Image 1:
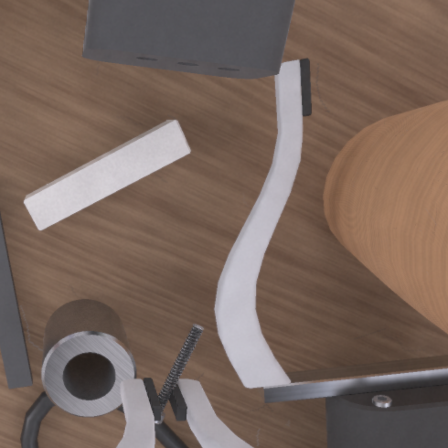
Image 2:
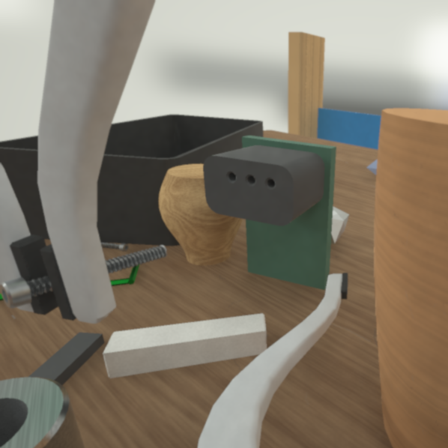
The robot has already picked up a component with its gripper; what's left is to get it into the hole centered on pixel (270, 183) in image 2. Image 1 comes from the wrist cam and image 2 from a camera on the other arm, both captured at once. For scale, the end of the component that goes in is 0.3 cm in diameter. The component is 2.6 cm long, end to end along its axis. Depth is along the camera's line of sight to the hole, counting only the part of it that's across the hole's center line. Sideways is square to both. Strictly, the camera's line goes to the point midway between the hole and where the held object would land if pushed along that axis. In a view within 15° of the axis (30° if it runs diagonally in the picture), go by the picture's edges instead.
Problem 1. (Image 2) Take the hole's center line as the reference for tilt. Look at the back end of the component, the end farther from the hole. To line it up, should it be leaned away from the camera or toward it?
Toward it
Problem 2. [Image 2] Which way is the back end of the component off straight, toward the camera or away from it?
Away from the camera, by 12°.
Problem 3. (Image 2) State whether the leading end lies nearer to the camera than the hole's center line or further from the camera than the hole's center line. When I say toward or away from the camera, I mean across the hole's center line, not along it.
nearer
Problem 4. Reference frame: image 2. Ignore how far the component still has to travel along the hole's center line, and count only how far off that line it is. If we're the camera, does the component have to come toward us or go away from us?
away from us
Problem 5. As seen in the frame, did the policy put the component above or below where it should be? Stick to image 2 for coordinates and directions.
Below
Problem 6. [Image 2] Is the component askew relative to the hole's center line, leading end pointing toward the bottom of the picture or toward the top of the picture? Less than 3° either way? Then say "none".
down
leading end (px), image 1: (198, 326)
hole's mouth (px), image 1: (228, 69)
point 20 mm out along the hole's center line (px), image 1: (209, 167)
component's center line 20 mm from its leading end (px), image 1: (163, 397)
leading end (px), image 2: (163, 251)
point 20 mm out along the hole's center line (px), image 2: (239, 197)
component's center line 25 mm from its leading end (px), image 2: (15, 293)
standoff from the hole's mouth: 56.8 mm
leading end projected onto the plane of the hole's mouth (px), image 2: (283, 189)
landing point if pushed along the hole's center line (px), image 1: (251, 73)
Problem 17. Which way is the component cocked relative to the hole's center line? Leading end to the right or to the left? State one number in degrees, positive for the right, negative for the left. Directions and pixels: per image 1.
14
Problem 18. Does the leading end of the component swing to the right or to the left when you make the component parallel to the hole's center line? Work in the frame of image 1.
left
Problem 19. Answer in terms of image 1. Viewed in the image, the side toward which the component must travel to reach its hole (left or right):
Left
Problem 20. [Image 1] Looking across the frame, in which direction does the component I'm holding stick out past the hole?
To the right.
